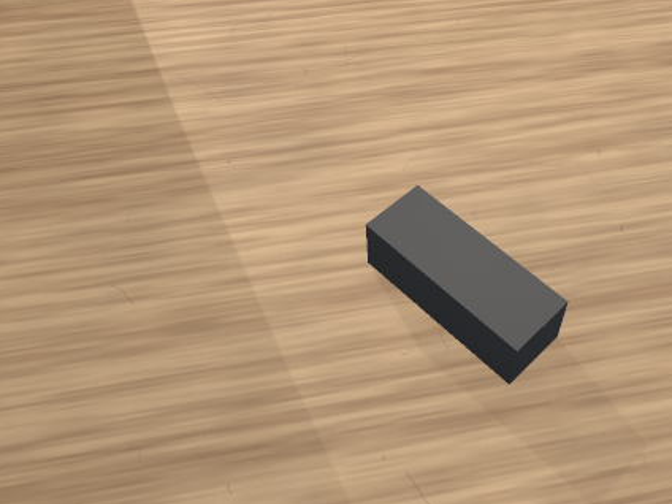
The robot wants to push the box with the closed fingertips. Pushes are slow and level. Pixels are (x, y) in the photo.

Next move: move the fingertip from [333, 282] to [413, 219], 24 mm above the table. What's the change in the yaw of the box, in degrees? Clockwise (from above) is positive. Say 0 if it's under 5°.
28
